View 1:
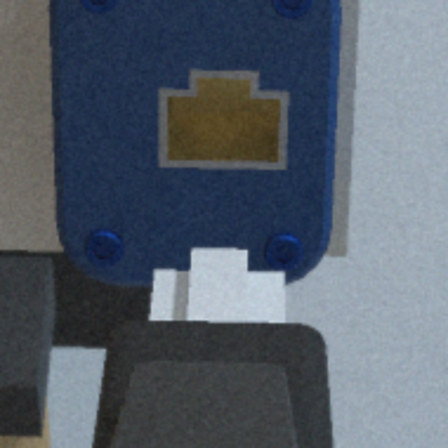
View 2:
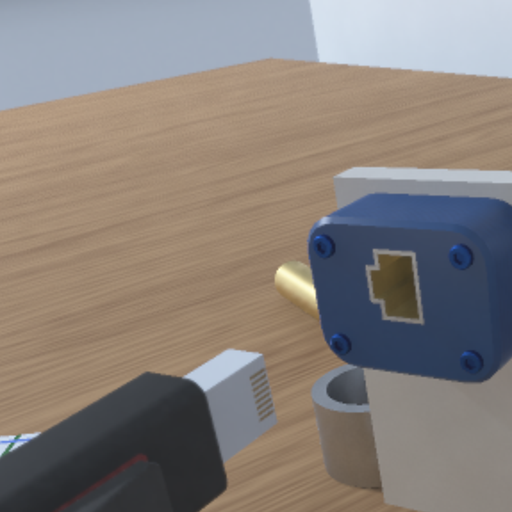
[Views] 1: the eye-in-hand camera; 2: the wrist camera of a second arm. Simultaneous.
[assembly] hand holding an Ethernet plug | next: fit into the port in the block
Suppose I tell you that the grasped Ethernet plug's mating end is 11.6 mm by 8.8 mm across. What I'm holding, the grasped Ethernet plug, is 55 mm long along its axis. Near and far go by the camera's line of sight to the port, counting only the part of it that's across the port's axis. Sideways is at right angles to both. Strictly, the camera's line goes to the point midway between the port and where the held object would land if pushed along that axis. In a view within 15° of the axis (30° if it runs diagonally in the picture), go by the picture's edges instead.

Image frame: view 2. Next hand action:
It's lined up and straight, so guide it straight in.
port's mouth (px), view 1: (223, 129)
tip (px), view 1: (219, 303)
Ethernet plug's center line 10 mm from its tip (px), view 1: (217, 354)
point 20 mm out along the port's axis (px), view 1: (220, 201)
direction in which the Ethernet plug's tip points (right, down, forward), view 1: [0.00, -0.51, 0.86]
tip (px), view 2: (254, 385)
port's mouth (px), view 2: (398, 286)
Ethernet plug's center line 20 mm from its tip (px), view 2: (161, 448)
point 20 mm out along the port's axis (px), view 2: (338, 328)
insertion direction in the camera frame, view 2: [0.48, -0.46, 0.75]
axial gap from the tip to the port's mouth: 43 mm
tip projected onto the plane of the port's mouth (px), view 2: (399, 286)
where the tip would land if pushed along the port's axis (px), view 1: (225, 131)
